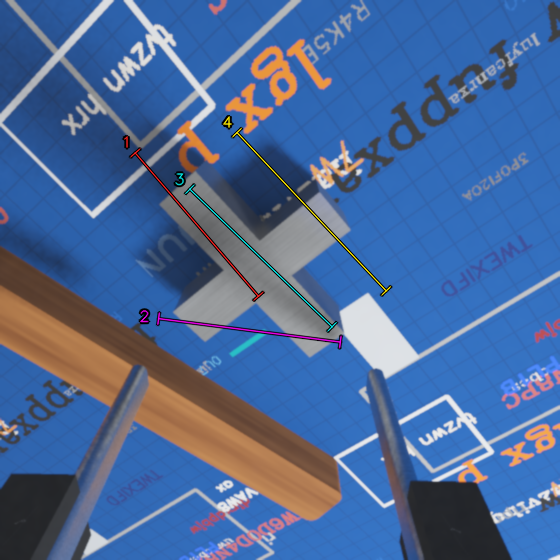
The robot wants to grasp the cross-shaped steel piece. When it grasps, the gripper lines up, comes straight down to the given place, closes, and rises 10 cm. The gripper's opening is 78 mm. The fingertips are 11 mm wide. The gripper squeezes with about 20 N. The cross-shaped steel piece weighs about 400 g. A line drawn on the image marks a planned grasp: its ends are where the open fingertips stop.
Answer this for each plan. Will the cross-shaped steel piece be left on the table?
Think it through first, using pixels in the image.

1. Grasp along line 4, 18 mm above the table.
Open fingertips: (237, 132) and (386, 290)
Way in: clear.
The fingers overlap it by 4 mm from their tips.
Width at the pads: 16 mm
Once gripped, the pads press on it head-on.
Weight: about 400 g
Center of mass: (259, 261), 29 mm horizontally from the middle of where it's gripped
The pads can hold that.
Answer: No.
